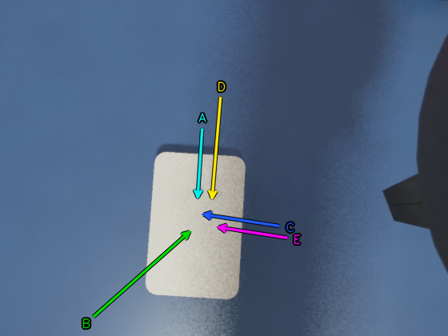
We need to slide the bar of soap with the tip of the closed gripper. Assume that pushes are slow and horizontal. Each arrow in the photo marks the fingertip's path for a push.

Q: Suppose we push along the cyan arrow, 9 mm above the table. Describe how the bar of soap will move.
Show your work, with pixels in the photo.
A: The push goes from (202, 129) to (197, 197).
In the photo, it goes mostly down.
The center of mass is at (196, 224).
The push's line passes through the center of mass.
Pushing down, through the center of mass, slides it with almost no turn.
Answer: It slides along with almost no turn.
